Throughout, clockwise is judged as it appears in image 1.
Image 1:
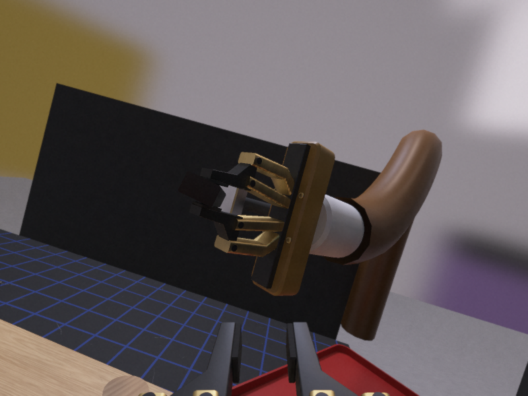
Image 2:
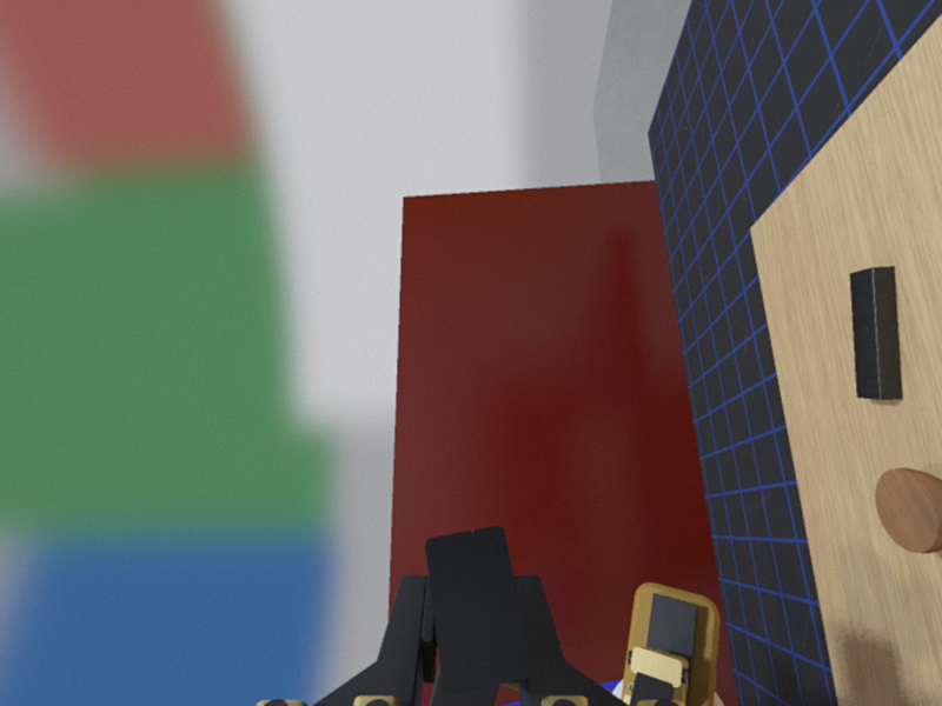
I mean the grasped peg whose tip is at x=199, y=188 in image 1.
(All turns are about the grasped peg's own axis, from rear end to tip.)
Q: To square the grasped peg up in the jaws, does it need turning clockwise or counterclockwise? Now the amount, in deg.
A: 10.0° counterclockwise
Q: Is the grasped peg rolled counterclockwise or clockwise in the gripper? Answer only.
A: Clockwise
